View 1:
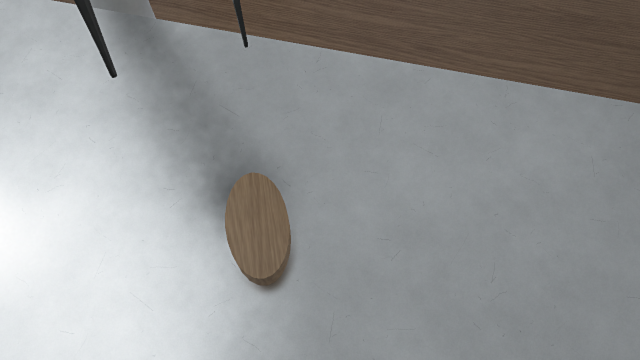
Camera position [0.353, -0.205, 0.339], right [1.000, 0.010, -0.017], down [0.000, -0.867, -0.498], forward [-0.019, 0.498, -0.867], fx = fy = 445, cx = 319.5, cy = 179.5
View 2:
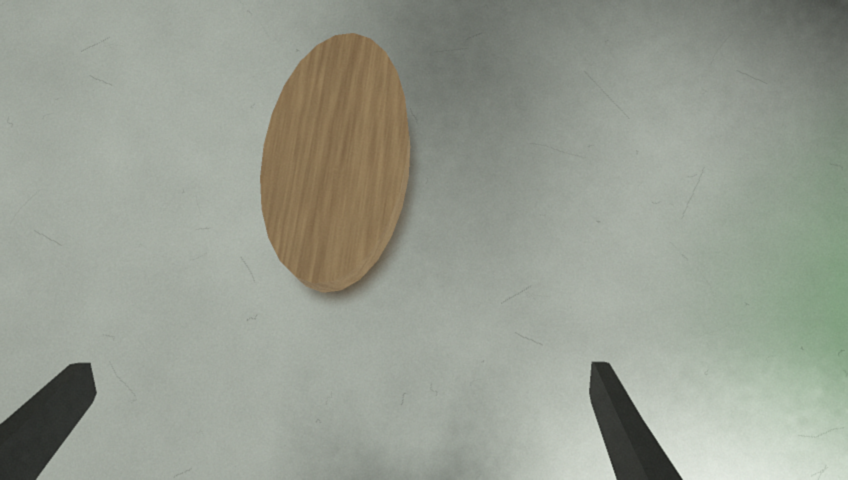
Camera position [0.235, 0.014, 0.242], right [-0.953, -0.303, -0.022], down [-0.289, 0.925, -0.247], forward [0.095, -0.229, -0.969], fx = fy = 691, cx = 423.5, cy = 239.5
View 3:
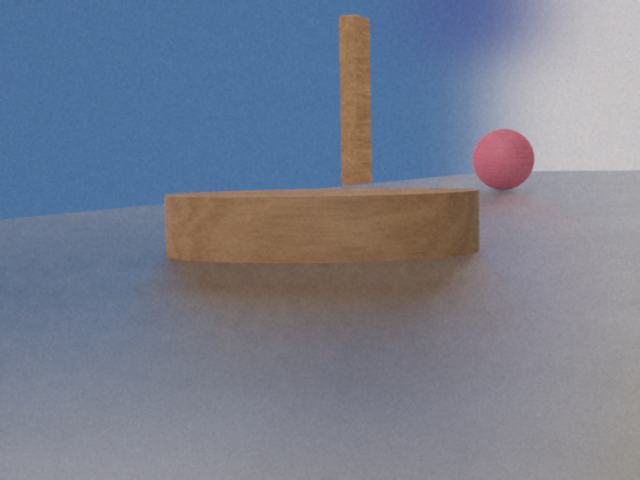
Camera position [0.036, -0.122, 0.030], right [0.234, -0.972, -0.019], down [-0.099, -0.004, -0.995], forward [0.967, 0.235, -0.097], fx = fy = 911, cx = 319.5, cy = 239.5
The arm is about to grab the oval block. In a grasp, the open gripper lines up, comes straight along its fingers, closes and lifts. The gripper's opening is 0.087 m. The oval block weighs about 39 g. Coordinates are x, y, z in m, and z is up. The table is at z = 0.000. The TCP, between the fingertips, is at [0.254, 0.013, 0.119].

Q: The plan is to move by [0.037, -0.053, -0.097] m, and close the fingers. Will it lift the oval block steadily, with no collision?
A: No
